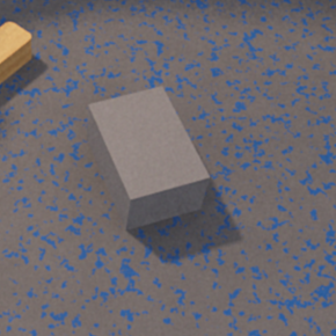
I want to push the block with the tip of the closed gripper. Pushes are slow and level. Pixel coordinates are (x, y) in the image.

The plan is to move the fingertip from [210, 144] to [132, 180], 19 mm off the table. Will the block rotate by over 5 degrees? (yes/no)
yes

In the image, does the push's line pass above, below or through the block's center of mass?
Below it

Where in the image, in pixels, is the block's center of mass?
[144, 156]
